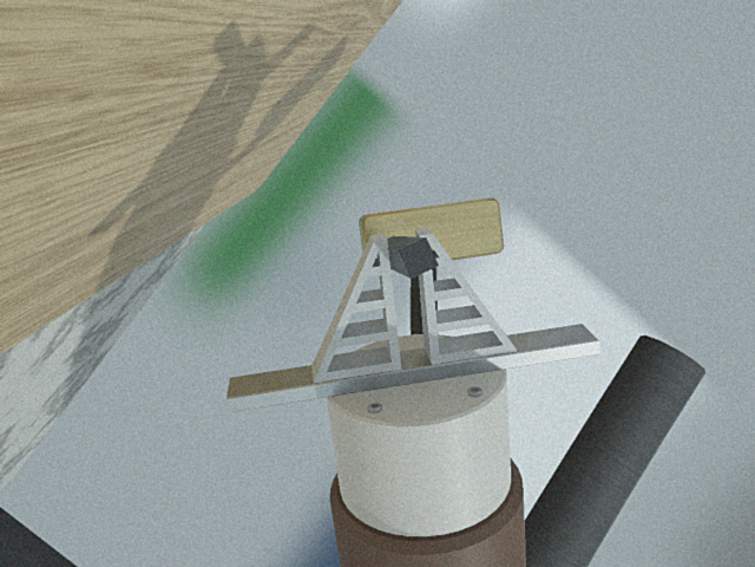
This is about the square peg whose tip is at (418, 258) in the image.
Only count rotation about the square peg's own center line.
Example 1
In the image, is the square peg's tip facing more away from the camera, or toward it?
Toward
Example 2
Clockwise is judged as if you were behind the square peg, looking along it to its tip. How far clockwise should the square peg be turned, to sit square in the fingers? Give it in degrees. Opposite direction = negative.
-17
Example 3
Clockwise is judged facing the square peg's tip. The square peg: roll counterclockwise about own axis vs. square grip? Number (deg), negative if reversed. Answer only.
+17
